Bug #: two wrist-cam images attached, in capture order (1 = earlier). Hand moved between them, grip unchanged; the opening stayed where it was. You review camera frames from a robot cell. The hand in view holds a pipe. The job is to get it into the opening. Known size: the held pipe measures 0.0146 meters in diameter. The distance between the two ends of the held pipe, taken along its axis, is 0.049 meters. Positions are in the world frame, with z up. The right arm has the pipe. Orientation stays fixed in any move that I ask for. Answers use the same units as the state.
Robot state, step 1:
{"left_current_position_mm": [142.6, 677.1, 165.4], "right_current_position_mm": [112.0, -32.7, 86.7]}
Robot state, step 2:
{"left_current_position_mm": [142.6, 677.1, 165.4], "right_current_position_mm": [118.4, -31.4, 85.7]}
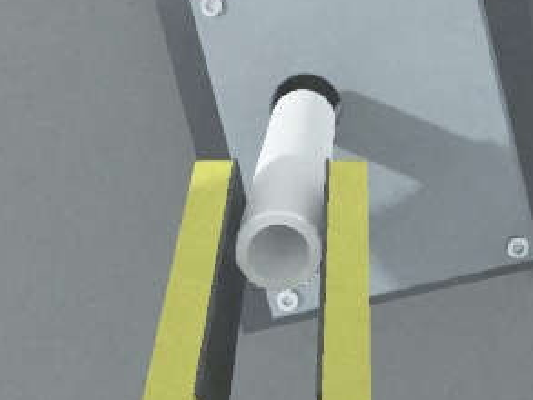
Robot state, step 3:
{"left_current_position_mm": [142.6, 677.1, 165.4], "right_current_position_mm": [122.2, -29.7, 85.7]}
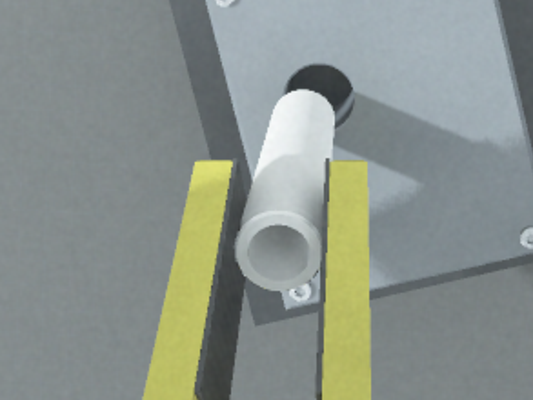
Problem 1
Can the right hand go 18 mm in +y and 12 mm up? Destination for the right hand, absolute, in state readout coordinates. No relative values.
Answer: [122.2, -11.7, 97.7]
